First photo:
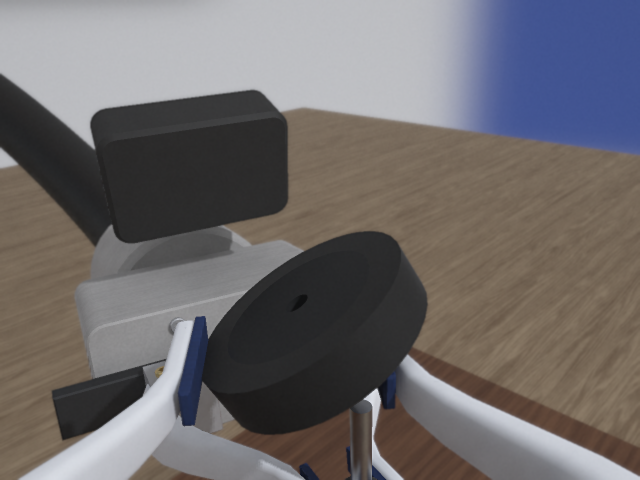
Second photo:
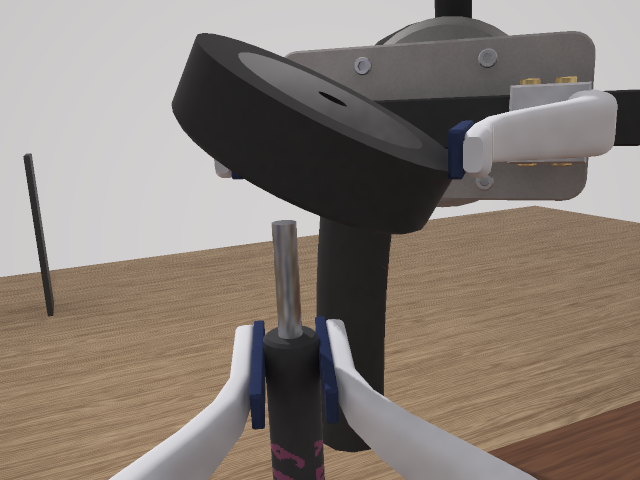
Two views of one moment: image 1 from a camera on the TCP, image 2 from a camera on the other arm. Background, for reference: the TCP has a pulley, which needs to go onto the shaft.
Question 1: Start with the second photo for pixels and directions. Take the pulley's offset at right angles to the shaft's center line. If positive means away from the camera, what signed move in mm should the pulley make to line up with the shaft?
+6.4 mm
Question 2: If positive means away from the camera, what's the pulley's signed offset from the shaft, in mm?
-6.4 mm
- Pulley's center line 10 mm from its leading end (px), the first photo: [298, 305]
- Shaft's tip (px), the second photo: [283, 222]
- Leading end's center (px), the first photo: [326, 345]
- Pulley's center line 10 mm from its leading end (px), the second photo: [331, 102]
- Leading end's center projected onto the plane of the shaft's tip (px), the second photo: [306, 229]
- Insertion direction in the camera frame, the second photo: [0.04, 0.97, 0.24]
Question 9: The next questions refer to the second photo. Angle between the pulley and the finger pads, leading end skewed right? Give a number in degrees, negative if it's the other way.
-30
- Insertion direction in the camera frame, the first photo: [0.03, 0.93, 0.37]
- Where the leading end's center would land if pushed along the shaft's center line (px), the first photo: [328, 393]
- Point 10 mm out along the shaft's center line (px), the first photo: [360, 360]
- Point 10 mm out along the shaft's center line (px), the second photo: [280, 163]
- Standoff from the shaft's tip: 10.8 mm
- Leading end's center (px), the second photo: [302, 161]
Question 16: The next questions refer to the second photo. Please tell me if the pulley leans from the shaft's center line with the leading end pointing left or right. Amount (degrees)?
27° left
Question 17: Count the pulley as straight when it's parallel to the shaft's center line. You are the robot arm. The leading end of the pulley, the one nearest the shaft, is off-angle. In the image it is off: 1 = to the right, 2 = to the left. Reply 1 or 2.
2
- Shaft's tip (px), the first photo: [360, 406]
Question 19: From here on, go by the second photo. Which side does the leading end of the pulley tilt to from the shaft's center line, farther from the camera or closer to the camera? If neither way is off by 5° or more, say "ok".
Farther
